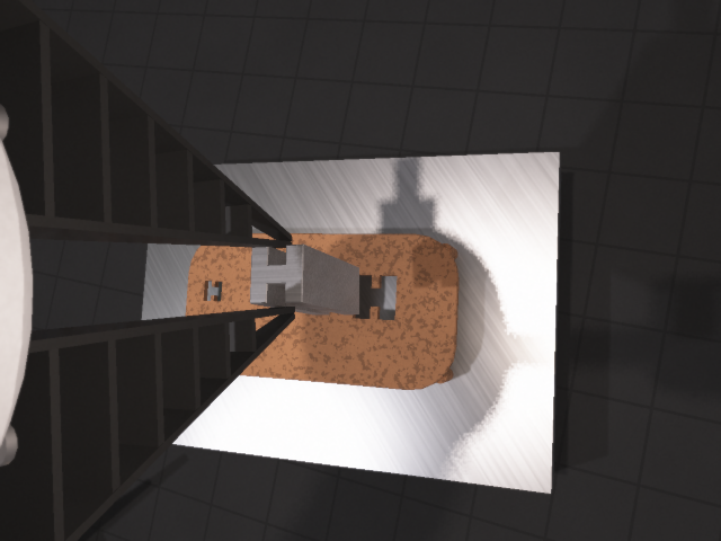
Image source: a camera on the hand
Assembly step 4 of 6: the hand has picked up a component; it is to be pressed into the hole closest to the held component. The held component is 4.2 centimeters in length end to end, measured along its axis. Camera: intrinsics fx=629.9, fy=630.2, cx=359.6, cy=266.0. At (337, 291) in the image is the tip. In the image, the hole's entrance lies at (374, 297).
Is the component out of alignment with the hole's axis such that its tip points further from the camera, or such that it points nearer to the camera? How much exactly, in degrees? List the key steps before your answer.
If it were straight, the component would be seen about 21° from end-on
It's seen about 22° from end-on
Its tail end leans 22 - 21 = 1° further from the camera, so its tip points nearer to the camera
=> nearer, 1°
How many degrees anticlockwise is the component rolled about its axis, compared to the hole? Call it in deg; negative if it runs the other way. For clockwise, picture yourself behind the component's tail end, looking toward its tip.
+3
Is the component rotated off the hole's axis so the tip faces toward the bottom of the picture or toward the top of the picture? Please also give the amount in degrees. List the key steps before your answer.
Tip at (337, 291)
30 mm back along its center line: (296, 280)
If it were straight, that would be at (297, 284)
The difference has a component of 4.4 px toward the top of the picture
At about 3.8 px/mm, that's 4.4 / 3.8 = 1.2 mm
Its tail end leans asin(1.2 / 30) = 2° that way, so its tip points toward the bottom of the picture
=> down, 2°
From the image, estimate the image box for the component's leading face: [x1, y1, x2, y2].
[315, 268, 359, 315]
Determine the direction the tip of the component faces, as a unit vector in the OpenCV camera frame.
[0.33, 0.14, 0.93]
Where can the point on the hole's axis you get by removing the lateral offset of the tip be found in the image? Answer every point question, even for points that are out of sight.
(335, 289)
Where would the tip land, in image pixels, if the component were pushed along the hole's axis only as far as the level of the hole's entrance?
(376, 298)
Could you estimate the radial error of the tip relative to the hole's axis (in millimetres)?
0.9 mm
